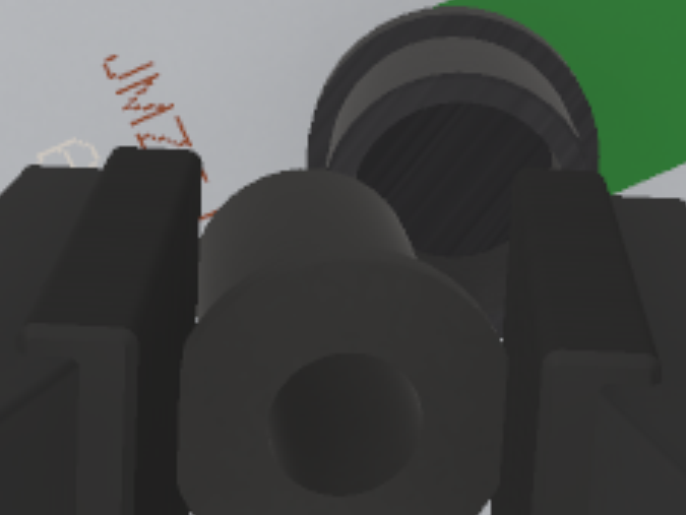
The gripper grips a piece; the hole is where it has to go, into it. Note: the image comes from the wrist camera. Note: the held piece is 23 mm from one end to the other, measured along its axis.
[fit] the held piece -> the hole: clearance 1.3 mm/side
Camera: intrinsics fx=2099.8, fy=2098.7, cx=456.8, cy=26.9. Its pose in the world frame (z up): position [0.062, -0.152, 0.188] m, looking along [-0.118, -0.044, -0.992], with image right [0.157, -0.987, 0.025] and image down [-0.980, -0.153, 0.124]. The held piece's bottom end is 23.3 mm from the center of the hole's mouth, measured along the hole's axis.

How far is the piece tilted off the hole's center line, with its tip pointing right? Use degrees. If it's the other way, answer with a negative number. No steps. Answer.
-8

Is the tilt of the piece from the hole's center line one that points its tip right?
no

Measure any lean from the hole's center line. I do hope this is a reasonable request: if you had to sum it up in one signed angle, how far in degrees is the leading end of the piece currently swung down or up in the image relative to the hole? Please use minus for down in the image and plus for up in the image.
+8°

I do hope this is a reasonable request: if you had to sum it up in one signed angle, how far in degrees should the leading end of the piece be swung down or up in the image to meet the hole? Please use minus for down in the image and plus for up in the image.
-8°

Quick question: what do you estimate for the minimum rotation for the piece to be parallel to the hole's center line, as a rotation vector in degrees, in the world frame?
[-10, 6, 0]

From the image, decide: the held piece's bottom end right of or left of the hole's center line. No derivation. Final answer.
left

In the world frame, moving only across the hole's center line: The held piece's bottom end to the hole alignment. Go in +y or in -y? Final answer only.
-y

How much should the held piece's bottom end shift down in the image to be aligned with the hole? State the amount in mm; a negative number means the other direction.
1.0

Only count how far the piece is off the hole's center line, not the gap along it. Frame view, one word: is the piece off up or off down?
up

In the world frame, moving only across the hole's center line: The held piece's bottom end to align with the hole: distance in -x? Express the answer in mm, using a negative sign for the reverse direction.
-0.7

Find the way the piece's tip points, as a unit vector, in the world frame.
[0.11, 0.17, -0.98]

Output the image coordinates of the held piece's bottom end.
(302, 272)

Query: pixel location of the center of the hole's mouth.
(459, 211)

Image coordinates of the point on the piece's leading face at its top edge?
(303, 168)

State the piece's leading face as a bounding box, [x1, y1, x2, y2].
[192, 168, 411, 373]

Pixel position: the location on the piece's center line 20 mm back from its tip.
(339, 404)
